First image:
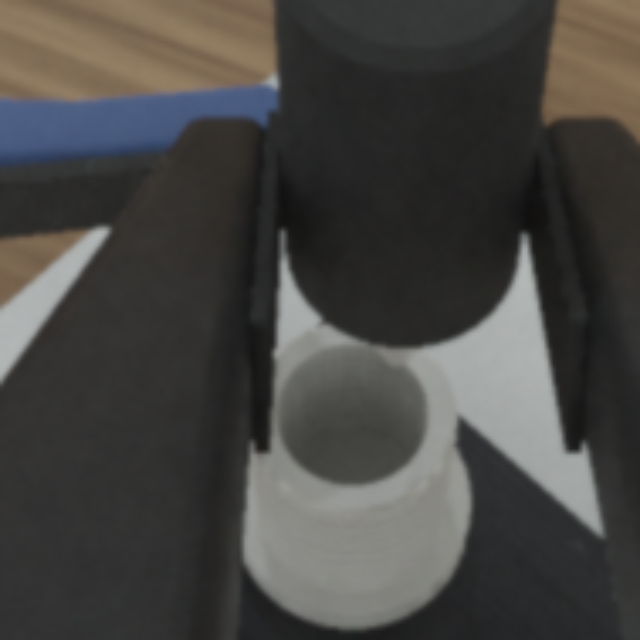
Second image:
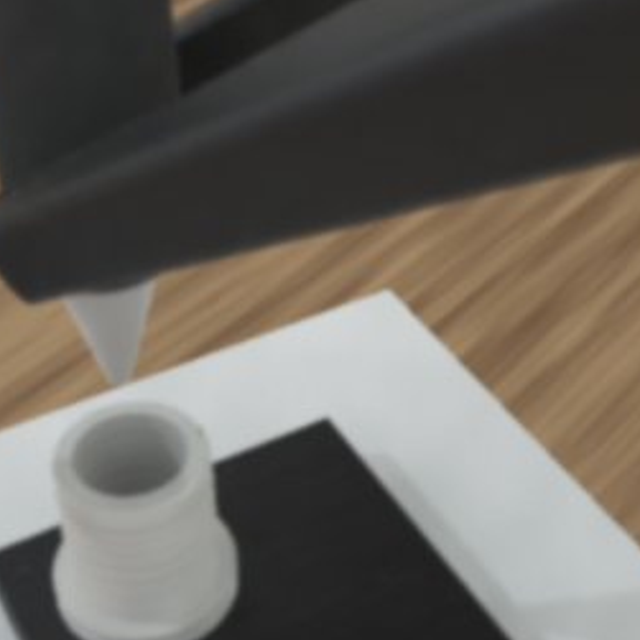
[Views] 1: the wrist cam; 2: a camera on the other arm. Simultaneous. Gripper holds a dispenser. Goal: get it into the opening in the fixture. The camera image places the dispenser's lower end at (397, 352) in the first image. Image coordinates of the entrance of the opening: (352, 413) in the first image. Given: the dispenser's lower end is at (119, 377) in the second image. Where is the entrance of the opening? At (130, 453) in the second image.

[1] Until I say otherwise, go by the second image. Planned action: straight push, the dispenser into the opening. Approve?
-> No. Move the dispenser 4 mm nearer to the camera. Then guide it straight in.
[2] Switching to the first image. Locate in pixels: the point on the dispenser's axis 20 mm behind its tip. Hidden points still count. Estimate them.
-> (403, 229)
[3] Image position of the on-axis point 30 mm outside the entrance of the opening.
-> (354, 234)
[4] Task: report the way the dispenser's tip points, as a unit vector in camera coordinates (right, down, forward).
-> [0.00, 0.57, 0.82]
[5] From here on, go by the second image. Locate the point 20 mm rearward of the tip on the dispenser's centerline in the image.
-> (98, 222)
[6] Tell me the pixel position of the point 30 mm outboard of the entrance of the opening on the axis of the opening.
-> (98, 223)
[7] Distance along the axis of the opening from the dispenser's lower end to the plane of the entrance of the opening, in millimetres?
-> 7 mm
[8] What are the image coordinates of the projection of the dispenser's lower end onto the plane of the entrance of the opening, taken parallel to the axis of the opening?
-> (126, 427)
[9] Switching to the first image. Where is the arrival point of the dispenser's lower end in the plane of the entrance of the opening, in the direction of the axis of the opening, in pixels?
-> (395, 391)
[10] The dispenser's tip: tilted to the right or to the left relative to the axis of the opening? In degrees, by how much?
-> 0 degrees
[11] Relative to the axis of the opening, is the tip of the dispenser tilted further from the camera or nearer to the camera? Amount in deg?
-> 0 degrees
